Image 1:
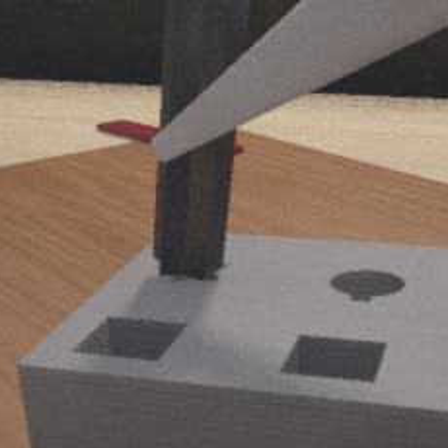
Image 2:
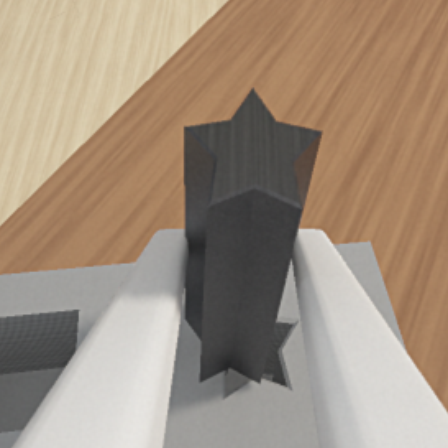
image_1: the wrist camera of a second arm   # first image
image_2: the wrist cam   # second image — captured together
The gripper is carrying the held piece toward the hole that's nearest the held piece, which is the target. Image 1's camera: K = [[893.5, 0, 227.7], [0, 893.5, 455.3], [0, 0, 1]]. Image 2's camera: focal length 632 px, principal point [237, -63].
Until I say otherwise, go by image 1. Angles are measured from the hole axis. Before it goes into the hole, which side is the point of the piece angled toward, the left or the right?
It's angled toward the left.
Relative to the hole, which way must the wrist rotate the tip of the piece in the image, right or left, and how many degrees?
Right, 7.0 degrees
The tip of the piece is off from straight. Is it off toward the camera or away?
away
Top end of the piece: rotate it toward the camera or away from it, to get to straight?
Away
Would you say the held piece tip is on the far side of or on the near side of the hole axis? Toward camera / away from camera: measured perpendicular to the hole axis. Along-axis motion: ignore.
near side
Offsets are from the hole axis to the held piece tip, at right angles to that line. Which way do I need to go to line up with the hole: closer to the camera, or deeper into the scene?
Deeper into the scene.
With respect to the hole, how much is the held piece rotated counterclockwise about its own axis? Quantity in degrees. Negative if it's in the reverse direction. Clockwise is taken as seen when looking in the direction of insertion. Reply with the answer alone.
-7.3
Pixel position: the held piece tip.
[185, 267]
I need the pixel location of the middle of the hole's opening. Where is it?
[193, 269]
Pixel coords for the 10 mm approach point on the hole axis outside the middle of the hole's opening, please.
[191, 234]
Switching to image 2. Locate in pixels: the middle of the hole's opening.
[250, 343]
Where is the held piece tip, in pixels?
[230, 337]
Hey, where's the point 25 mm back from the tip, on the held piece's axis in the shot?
[236, 288]
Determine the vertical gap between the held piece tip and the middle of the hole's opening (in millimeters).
2.3
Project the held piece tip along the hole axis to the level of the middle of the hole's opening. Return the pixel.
[229, 342]
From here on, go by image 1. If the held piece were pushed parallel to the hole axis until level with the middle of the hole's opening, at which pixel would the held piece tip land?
[186, 275]
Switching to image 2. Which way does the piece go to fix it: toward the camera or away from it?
Away from the camera, 0.6 mm.
